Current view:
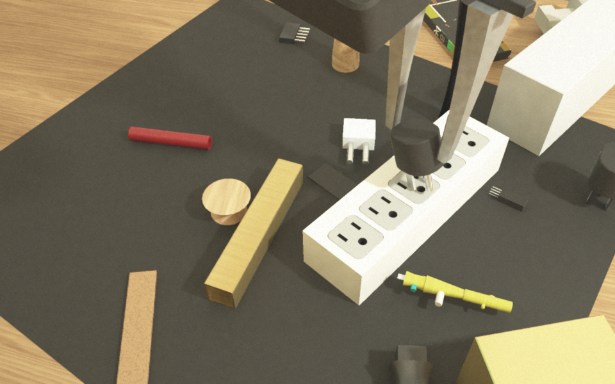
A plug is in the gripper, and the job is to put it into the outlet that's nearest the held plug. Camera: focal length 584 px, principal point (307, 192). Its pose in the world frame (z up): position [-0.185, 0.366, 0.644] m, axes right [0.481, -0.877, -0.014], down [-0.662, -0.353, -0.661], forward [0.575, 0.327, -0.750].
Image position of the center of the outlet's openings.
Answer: (414, 184)
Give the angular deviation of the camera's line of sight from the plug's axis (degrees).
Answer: 55°
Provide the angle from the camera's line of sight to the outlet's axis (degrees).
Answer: 43°
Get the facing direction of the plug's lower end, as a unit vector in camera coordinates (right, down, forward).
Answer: [0.26, 0.80, 0.54]
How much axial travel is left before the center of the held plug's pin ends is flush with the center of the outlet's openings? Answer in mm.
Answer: 3 mm
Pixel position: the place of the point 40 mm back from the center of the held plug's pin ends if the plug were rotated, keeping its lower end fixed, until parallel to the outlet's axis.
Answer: (433, 143)
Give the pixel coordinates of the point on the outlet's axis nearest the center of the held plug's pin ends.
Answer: (414, 181)
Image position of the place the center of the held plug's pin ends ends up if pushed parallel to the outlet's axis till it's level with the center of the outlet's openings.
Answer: (423, 190)
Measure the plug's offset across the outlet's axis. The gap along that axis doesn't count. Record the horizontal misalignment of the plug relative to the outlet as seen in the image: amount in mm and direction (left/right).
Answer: 7 mm right
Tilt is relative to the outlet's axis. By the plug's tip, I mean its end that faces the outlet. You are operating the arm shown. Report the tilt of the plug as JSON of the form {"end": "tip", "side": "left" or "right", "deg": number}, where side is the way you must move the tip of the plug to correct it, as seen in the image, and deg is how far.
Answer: {"end": "tip", "side": "left", "deg": 18}
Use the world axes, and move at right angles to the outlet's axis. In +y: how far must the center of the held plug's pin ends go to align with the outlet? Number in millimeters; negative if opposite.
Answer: +8
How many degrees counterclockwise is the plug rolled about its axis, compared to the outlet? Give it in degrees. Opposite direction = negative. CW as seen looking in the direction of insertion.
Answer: -13
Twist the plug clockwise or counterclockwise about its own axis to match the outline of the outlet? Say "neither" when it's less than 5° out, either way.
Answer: counterclockwise
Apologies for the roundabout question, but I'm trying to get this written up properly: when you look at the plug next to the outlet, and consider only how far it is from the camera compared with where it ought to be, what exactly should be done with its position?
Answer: Move it farther from the camera
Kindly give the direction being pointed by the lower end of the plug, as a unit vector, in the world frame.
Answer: [-0.09, -0.33, -0.94]
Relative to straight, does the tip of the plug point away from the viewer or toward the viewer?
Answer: toward
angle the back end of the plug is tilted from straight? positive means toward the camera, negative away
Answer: -10°
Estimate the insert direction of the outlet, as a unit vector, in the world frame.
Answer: [0.00, 0.00, -1.00]
